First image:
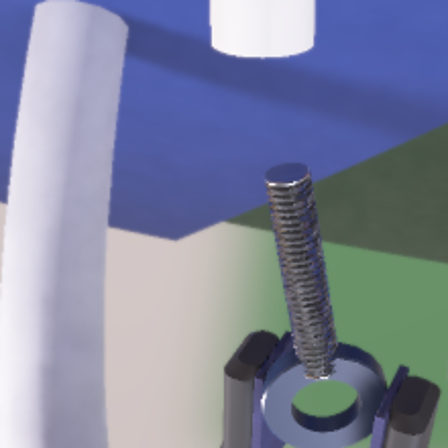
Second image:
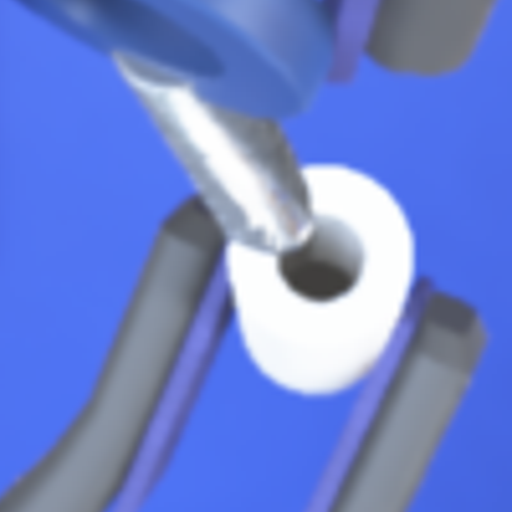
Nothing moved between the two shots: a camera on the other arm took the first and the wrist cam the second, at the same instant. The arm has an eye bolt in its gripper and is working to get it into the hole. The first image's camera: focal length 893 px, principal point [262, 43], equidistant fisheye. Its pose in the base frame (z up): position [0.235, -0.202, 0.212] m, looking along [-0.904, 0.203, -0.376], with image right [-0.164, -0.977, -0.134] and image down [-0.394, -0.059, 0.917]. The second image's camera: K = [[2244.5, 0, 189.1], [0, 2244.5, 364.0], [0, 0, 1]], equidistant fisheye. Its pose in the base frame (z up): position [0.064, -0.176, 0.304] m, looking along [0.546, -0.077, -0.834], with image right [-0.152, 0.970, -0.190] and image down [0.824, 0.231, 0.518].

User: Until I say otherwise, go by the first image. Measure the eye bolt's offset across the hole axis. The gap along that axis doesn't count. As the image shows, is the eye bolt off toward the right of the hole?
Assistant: Yes

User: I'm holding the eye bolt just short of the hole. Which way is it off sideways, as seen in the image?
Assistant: Right.

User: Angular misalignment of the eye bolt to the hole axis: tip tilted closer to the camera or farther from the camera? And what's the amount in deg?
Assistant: Closer, 1°

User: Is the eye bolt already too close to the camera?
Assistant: Yes

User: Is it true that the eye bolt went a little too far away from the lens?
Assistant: No

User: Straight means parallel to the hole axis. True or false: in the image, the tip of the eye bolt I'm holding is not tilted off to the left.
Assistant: False
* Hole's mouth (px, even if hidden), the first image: [262, 42]
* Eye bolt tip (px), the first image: [286, 172]
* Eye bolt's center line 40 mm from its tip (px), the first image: [327, 414]
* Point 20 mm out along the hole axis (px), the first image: [262, 194]
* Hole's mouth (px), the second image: [320, 255]
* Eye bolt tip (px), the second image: [268, 209]
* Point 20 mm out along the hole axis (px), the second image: [322, 199]
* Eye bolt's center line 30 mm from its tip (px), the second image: [173, 40]
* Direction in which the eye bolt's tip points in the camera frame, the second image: [0.18, 0.21, 0.96]
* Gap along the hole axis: 16 mm
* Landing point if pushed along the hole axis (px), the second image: [272, 254]
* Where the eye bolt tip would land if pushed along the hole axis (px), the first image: [288, 45]

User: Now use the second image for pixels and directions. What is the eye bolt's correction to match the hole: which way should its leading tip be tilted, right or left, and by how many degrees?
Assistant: Left, 8 degrees

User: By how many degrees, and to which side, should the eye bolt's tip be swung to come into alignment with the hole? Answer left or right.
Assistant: 8 degrees, left

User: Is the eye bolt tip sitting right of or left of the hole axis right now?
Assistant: Left
